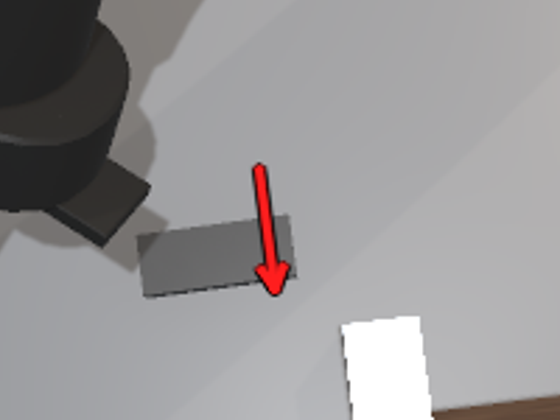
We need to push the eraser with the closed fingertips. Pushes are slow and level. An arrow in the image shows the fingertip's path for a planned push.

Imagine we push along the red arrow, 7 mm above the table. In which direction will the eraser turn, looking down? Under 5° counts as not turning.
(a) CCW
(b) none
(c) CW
c
